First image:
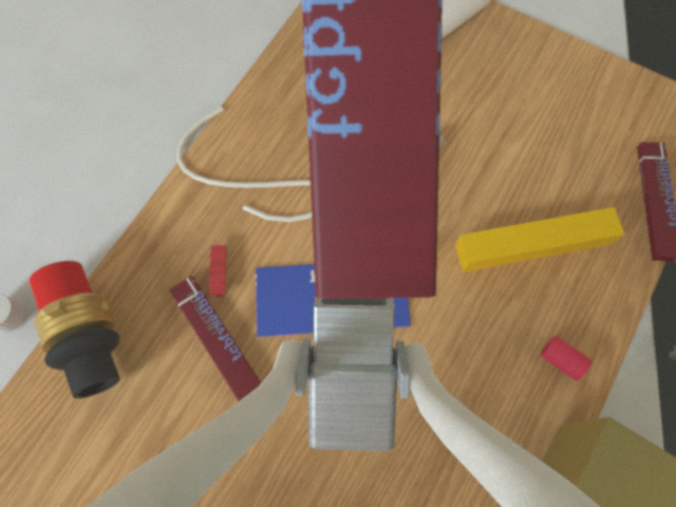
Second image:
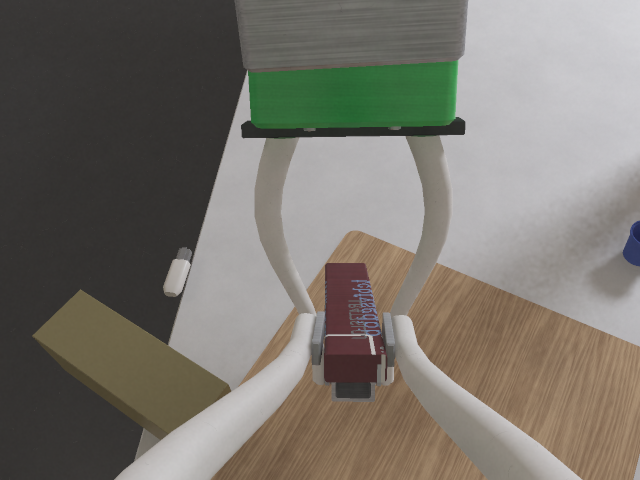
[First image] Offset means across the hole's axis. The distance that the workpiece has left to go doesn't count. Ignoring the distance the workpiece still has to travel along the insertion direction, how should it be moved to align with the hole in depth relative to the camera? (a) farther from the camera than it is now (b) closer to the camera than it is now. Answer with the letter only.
a
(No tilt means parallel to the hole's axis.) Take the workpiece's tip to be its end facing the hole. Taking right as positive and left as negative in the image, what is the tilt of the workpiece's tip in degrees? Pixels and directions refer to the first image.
2.3°
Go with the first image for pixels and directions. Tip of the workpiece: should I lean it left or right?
Left.
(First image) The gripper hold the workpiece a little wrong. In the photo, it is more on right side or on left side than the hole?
Right side
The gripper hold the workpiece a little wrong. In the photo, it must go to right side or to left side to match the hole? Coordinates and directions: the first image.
Left side
